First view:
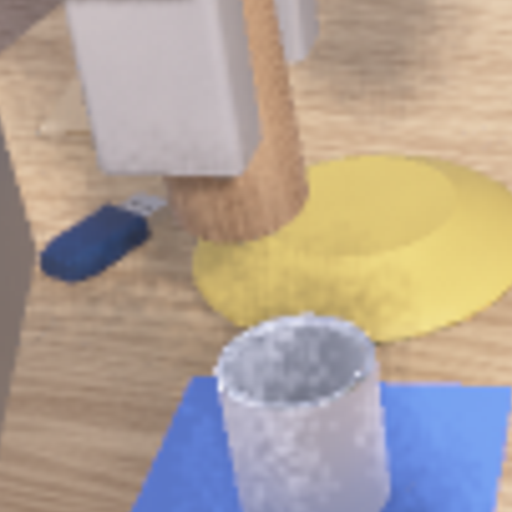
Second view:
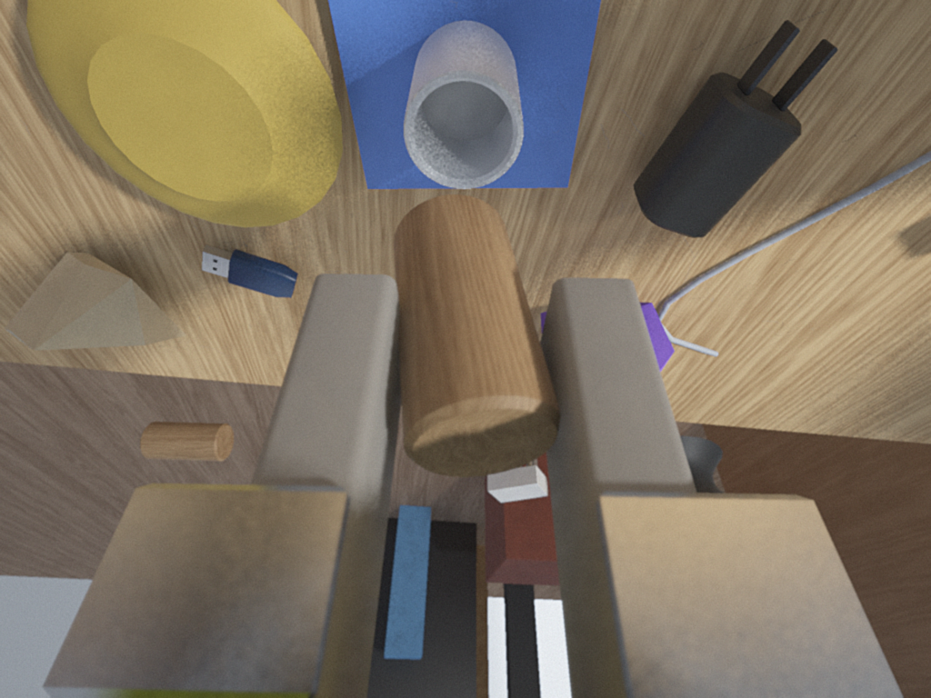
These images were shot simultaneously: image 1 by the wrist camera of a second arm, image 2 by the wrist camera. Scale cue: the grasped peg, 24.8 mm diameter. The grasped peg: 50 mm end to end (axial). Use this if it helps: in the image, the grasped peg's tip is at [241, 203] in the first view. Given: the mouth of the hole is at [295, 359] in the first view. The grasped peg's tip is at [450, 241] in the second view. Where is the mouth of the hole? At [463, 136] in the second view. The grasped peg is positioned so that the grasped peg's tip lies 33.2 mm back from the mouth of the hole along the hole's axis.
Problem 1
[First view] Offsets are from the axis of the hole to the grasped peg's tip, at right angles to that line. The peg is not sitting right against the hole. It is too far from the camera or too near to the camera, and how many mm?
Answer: Too far from the camera, by 4 mm.

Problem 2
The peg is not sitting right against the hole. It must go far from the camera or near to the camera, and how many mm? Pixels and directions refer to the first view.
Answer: Near to the camera, by 4 mm.

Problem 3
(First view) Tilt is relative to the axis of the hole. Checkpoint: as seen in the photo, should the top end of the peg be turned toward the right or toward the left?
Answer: right

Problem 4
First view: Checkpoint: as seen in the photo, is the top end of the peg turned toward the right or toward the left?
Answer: left

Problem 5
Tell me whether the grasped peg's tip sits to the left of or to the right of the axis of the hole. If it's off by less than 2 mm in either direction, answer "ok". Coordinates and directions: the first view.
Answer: left

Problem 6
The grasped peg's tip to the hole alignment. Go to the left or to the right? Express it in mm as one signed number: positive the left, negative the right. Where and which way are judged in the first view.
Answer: -5

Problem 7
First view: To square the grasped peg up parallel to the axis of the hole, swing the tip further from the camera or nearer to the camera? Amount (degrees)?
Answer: 7.9° nearer

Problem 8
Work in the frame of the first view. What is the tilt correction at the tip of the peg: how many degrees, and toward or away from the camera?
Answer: 7.9° toward the camera
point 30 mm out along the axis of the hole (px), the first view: [275, 225]
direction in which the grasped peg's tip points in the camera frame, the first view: [0.11, 0.76, 0.64]
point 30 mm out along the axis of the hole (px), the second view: [460, 207]
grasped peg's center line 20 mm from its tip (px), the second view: [461, 307]
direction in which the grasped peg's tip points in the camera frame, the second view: [-0.13, -0.78, 0.61]
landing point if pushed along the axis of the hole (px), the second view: [454, 160]
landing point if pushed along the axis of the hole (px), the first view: [265, 350]
